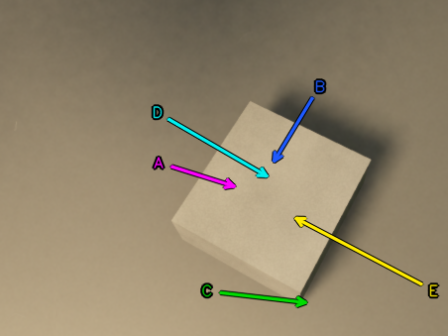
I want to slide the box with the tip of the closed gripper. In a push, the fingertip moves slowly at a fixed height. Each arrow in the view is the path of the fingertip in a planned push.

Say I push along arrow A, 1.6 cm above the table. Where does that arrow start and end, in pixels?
From (172, 166) to (233, 186)

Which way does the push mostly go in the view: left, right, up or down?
right

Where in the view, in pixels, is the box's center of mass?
(274, 200)

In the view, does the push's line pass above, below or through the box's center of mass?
Through it

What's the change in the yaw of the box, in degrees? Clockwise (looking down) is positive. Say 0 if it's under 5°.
0
